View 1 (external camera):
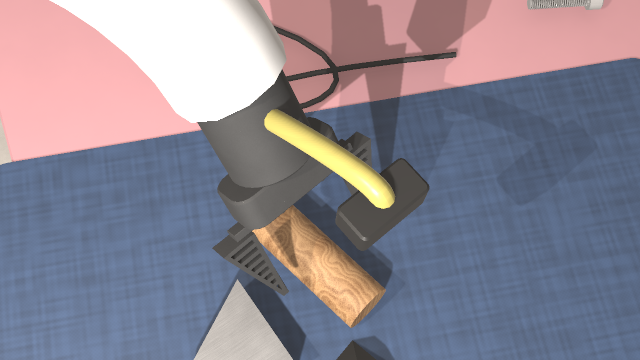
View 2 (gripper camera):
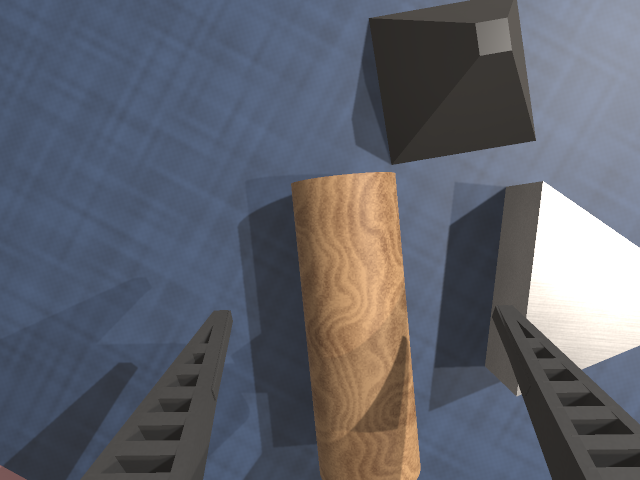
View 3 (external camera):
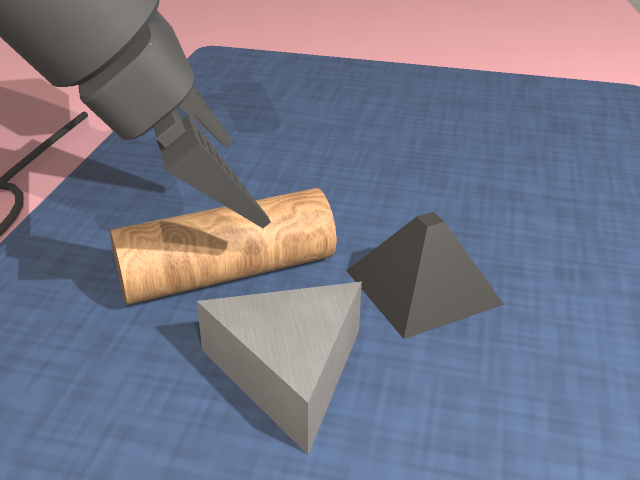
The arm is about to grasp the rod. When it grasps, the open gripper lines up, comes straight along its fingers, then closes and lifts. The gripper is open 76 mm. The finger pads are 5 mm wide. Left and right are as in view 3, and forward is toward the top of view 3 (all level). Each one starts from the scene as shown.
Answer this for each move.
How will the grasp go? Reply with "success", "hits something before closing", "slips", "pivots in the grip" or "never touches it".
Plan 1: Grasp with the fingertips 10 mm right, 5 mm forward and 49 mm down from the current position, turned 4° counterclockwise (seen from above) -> success
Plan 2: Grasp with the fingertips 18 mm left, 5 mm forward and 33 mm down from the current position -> success
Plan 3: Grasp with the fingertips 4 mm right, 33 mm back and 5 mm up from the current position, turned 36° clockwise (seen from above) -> never touches it
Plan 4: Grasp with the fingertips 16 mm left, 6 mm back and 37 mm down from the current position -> success
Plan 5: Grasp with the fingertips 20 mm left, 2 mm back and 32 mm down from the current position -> success
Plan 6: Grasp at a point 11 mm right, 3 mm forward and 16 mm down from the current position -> slips
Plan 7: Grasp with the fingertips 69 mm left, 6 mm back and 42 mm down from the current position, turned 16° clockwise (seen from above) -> slips
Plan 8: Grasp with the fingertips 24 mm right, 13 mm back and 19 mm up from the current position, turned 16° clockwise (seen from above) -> never touches it
